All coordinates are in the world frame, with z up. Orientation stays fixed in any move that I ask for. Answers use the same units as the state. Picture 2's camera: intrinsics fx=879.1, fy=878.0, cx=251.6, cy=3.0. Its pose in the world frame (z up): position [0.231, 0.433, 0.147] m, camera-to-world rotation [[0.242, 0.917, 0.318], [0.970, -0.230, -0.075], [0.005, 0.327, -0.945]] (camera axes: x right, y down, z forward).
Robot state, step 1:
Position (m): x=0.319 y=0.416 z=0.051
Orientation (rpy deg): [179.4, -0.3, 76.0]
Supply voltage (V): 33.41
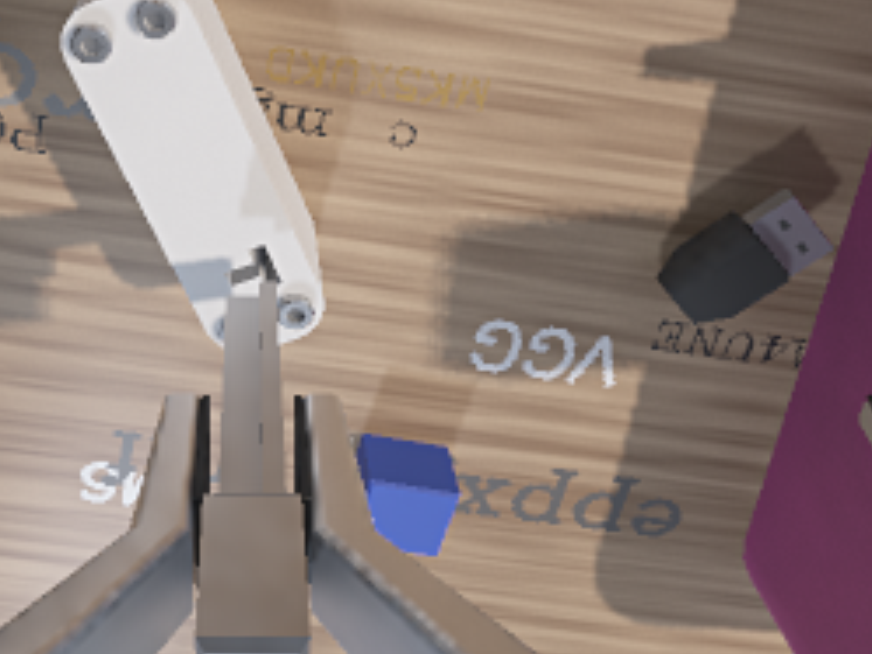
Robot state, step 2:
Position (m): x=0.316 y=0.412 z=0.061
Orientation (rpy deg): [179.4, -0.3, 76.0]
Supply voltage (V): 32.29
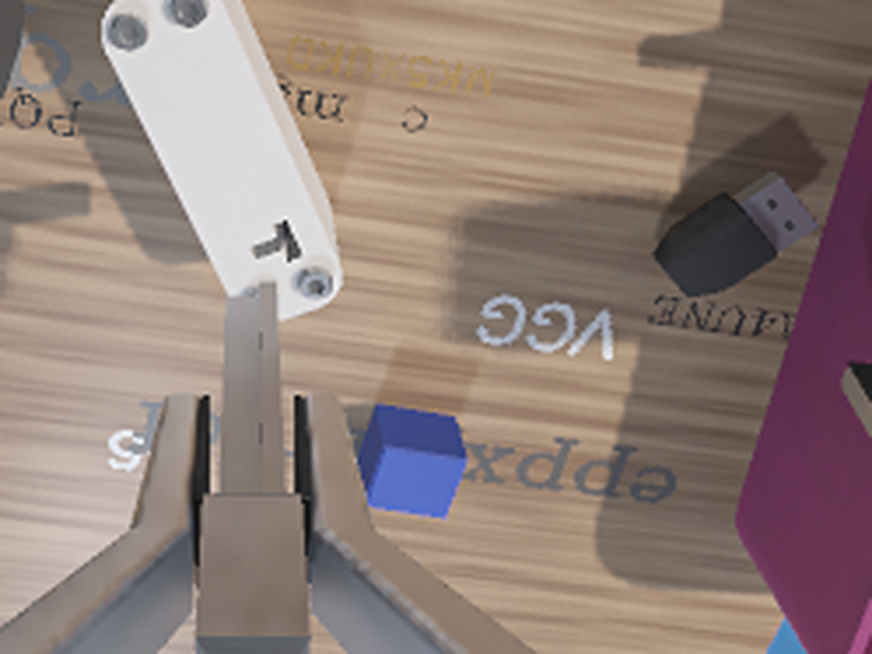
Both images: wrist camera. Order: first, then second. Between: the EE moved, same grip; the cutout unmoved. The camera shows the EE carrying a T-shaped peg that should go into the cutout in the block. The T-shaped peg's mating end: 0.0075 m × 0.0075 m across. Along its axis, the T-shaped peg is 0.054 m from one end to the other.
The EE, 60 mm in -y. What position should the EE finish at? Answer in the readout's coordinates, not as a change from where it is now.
x=0.316 y=0.352 z=0.061
